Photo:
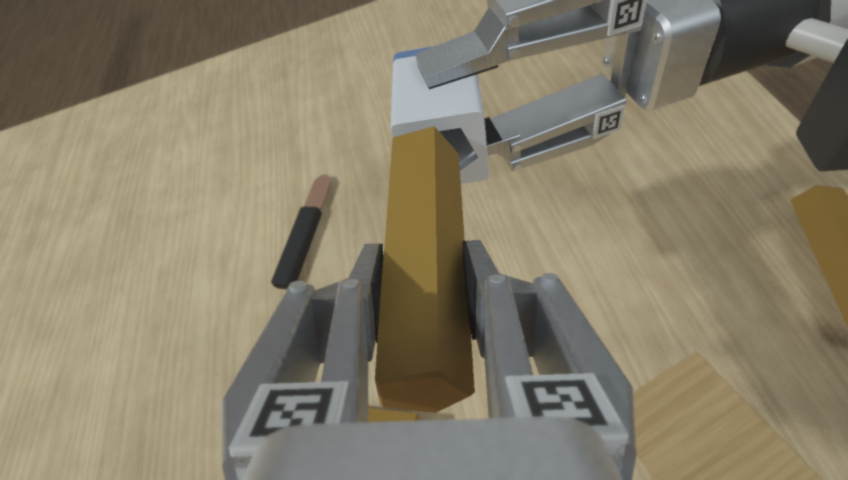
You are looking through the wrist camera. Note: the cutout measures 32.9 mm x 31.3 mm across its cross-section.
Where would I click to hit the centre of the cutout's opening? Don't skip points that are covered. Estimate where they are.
[442, 154]

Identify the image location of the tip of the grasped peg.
[422, 152]

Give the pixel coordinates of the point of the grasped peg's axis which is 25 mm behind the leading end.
[422, 190]

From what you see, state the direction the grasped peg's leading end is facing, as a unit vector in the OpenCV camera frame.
[0.00, -0.78, 0.63]

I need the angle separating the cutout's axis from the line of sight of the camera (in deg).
42 degrees

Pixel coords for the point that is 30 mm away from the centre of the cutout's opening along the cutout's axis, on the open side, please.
[445, 201]

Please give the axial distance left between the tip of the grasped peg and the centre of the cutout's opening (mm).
2.7 mm

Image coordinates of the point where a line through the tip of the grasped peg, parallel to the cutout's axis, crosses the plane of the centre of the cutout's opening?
[422, 148]

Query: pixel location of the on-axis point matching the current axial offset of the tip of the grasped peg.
[442, 158]

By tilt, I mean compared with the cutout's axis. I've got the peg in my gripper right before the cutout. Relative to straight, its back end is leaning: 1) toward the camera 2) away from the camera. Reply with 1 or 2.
1

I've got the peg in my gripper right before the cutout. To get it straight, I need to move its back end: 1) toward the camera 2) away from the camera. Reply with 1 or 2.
2

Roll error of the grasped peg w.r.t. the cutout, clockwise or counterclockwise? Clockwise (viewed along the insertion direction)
counterclockwise

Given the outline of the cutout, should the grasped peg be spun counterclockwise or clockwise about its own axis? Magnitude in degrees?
clockwise, 8 degrees

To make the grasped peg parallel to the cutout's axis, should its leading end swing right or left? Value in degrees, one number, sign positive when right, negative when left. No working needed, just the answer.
-1

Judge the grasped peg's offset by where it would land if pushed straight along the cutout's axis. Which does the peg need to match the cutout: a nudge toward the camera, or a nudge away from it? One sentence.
It needs a nudge away from the camera.
